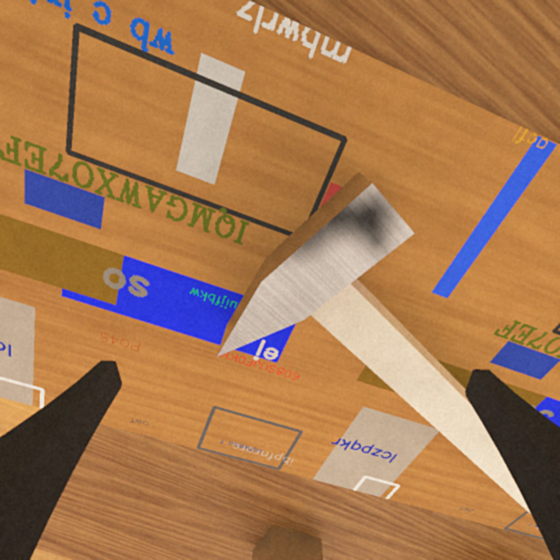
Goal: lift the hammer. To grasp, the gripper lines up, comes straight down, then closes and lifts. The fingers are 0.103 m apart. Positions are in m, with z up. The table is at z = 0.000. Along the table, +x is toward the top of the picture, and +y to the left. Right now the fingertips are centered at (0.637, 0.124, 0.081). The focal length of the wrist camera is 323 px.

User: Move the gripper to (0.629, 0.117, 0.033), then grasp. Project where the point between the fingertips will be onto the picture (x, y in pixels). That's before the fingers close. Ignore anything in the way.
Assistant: (306, 310)

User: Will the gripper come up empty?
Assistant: Yes.

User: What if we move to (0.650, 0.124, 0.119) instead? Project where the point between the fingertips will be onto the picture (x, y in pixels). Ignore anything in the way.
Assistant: (293, 480)

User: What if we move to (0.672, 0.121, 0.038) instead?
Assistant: (301, 218)
